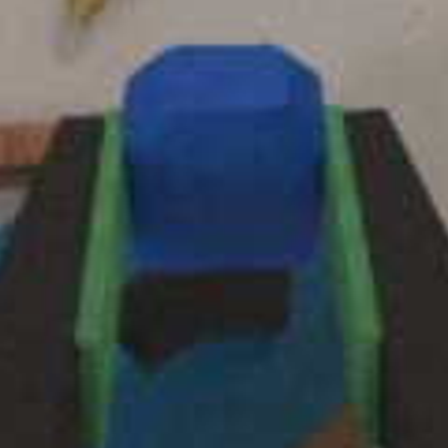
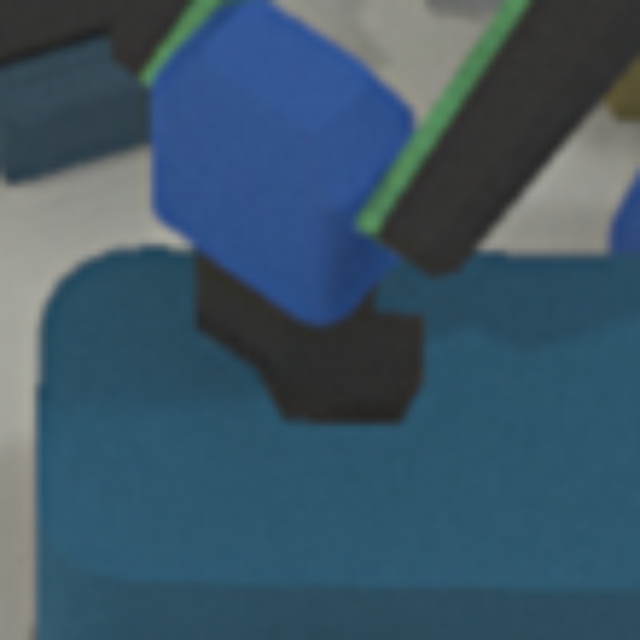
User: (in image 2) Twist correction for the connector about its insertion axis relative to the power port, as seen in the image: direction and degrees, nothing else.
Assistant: counterclockwise 38°
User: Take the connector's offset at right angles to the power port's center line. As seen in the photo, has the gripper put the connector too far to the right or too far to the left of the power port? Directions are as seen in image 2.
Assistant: It has put it too far to the left.
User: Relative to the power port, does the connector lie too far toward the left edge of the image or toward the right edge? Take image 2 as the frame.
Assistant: It lies too far toward the left edge.
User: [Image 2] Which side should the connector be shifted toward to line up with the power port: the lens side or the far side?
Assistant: the lens side
